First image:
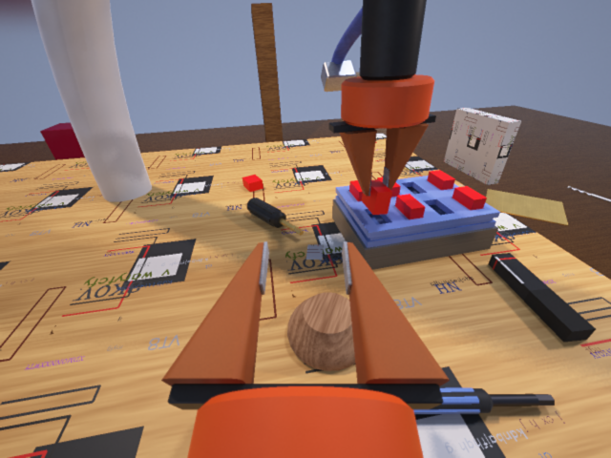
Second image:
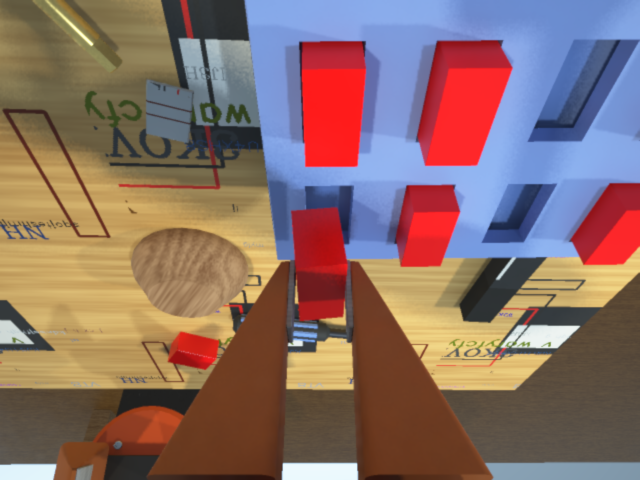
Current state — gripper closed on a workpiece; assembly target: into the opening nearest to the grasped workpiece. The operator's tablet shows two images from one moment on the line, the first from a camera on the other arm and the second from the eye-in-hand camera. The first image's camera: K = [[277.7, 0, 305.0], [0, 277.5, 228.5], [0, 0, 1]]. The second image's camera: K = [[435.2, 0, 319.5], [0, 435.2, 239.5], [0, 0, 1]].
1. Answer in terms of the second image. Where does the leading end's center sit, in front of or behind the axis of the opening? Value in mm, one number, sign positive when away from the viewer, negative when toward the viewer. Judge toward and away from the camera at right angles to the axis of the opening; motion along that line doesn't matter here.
-0.4
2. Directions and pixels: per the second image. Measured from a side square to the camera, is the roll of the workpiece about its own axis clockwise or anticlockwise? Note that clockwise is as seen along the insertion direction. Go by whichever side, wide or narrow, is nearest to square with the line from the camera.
Clockwise
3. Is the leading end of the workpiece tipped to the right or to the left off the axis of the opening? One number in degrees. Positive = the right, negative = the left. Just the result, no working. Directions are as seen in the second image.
-5.1
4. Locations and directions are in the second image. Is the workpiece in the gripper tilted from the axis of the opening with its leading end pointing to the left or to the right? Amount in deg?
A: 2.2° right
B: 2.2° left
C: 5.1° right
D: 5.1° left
D
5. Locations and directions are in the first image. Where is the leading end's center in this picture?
(373, 207)
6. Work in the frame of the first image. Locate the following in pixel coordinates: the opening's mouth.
(377, 215)
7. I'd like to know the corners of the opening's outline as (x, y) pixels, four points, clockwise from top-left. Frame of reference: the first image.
(364, 209), (378, 207), (392, 222), (376, 224)
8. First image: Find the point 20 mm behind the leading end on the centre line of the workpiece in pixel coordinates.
(377, 189)
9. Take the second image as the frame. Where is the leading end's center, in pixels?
(314, 238)
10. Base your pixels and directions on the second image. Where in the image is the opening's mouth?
(328, 217)
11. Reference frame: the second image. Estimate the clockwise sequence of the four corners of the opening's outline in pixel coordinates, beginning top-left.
(304, 185), (354, 185), (349, 244), (306, 244)
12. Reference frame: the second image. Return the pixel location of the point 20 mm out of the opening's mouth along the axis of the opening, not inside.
(330, 260)
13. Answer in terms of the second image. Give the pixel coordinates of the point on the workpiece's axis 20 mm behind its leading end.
(320, 284)
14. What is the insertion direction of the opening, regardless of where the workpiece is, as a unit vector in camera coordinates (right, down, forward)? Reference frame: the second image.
[-0.01, -0.77, 0.64]
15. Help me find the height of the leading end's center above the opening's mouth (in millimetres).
10.5 mm
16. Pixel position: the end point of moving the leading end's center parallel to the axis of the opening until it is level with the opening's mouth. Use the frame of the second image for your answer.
(314, 216)
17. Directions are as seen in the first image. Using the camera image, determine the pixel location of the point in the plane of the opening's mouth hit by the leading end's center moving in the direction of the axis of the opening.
(372, 216)
